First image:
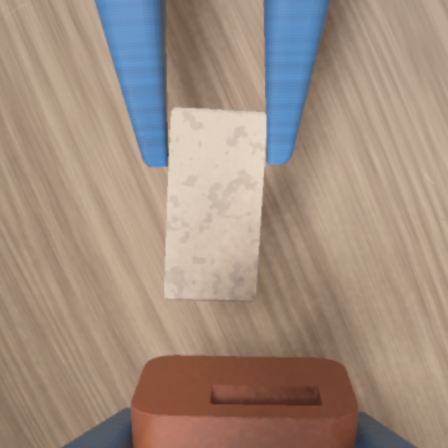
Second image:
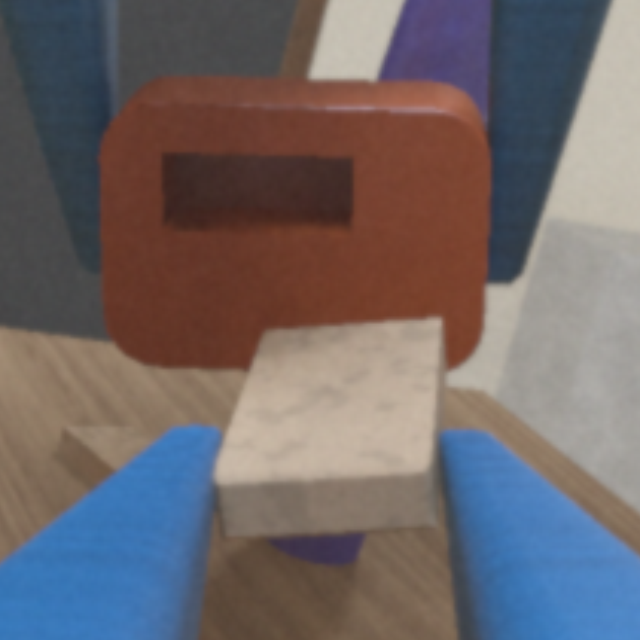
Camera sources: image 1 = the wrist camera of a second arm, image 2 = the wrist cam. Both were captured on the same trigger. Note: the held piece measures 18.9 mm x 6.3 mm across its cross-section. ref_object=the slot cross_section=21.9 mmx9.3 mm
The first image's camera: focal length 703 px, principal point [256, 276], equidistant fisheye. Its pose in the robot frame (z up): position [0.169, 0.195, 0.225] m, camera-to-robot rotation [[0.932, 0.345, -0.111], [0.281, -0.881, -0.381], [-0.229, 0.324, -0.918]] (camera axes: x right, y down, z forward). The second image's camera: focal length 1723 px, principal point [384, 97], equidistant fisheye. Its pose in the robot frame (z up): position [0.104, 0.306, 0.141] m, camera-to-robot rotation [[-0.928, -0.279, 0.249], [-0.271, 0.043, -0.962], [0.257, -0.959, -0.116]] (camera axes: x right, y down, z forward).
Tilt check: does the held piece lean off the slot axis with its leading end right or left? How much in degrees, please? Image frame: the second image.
right, 2°
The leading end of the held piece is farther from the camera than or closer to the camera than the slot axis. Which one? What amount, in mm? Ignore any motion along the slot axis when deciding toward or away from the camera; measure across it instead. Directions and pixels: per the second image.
farther, 10.2 mm
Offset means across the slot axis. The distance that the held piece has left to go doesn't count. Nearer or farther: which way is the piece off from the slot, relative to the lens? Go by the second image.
Farther
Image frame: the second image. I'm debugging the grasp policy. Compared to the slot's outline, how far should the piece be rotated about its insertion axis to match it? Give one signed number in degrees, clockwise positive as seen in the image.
7°
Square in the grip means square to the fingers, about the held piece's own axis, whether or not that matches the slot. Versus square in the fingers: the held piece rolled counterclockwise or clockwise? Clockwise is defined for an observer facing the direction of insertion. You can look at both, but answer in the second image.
counterclockwise
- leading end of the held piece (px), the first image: [208, 297]
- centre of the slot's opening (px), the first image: [265, 395]
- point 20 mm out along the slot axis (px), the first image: [268, 299]
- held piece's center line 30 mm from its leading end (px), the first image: [216, 154]
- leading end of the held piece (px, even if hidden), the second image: [356, 350]
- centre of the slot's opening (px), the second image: [257, 194]
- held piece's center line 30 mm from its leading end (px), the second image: [332, 463]
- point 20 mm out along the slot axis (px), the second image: [240, 244]
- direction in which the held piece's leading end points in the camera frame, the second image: [0.06, -0.20, 0.98]
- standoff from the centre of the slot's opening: 16.4 mm
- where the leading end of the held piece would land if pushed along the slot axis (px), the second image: [360, 301]
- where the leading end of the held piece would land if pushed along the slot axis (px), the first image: [208, 370]
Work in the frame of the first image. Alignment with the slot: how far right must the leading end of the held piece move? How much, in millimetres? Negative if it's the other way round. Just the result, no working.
+11.9
